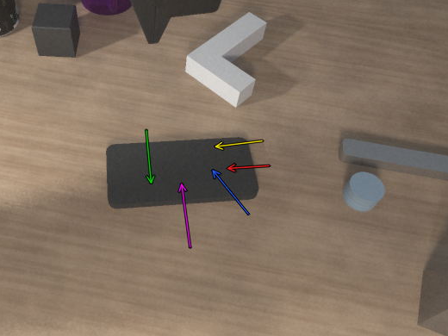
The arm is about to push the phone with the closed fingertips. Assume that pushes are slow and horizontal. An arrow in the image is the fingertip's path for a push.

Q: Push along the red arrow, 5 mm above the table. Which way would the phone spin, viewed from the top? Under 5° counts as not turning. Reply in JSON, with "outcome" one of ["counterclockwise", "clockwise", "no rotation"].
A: {"outcome": "no rotation"}

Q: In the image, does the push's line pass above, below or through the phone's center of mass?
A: Through it

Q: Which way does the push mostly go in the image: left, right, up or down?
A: left

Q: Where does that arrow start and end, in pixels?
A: From [269, 165] to [228, 168]
